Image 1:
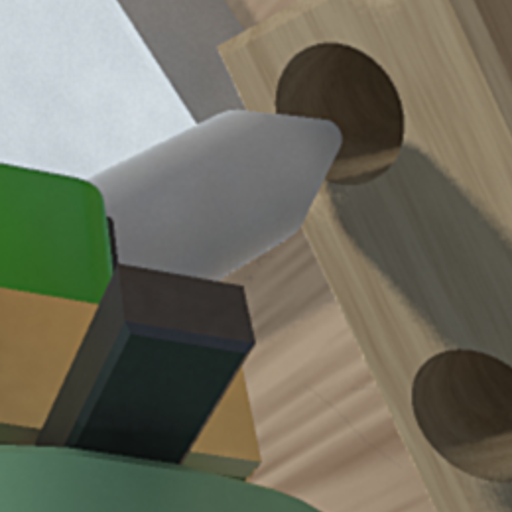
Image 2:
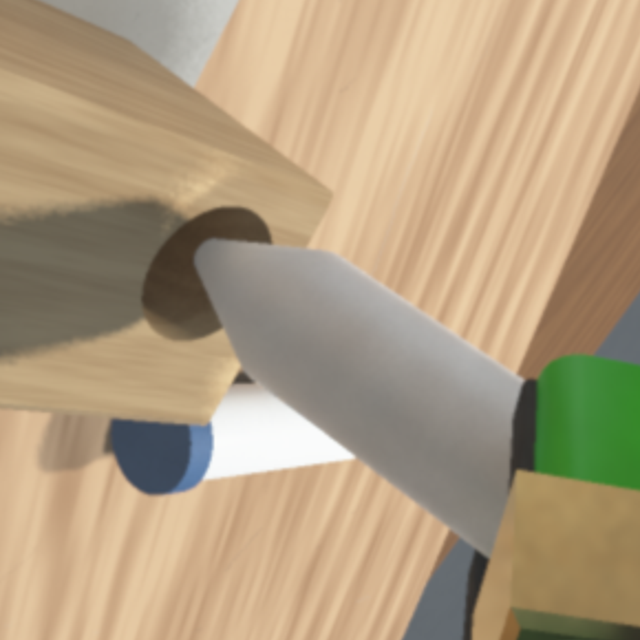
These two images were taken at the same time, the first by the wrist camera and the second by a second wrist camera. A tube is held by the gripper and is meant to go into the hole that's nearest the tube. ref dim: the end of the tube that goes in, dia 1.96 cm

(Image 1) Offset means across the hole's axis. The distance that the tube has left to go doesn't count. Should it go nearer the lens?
Yes
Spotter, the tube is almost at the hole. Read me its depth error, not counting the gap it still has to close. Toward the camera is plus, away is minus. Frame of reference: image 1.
-3.0 mm
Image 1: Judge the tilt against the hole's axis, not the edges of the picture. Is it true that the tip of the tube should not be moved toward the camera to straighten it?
Yes
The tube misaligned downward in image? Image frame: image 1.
Yes
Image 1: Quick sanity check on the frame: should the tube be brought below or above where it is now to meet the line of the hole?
Above
